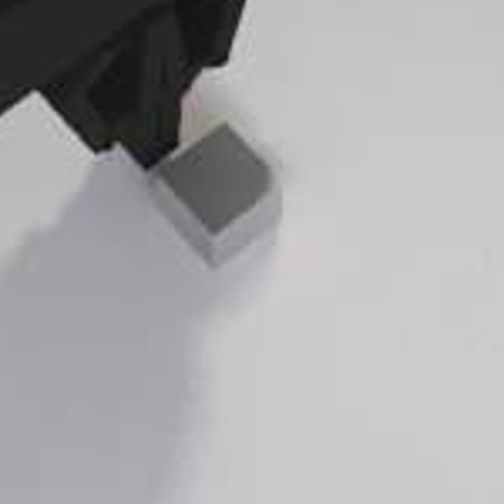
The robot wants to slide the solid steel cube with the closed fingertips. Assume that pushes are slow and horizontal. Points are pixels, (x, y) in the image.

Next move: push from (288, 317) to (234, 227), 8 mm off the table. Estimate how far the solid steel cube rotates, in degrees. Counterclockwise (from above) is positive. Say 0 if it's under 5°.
0

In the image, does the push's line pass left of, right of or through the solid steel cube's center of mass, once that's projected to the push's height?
Through it

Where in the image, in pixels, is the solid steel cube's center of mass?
(219, 196)

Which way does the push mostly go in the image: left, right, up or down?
up
